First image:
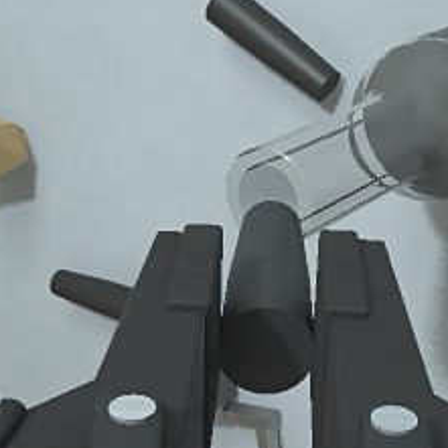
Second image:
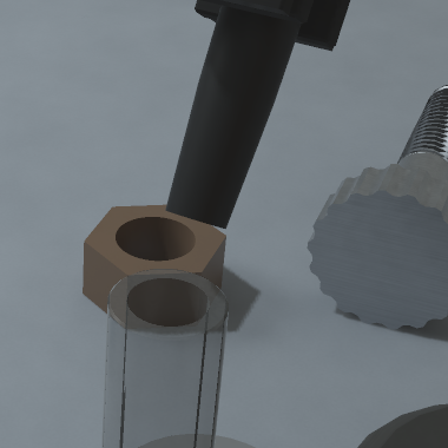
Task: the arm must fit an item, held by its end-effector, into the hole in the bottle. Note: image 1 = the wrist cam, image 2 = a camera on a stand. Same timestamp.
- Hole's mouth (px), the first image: [267, 199]
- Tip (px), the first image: [271, 228]
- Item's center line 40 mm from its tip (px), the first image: [266, 335]
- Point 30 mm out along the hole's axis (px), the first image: [167, 248]
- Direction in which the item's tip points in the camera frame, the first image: [0.02, -0.40, 0.91]
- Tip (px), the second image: [195, 219]
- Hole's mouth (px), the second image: [168, 301]
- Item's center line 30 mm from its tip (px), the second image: [250, 48]
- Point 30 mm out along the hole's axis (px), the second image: [179, 147]
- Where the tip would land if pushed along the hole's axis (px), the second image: [190, 275]
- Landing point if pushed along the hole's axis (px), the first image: [306, 210]
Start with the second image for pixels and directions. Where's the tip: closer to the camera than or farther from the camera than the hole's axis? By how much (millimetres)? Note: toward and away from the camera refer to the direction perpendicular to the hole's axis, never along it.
Farther, 8 mm
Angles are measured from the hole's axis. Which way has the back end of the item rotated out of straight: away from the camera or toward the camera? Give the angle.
Away from the camera, 31.1°
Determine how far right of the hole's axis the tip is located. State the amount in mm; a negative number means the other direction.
4
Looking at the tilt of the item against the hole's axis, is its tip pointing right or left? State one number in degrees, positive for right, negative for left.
-13.1
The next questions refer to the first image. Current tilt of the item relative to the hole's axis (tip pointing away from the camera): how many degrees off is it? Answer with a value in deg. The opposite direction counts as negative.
28.2
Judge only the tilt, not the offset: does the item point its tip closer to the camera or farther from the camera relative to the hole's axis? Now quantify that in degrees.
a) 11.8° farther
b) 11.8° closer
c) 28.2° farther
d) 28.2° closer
c
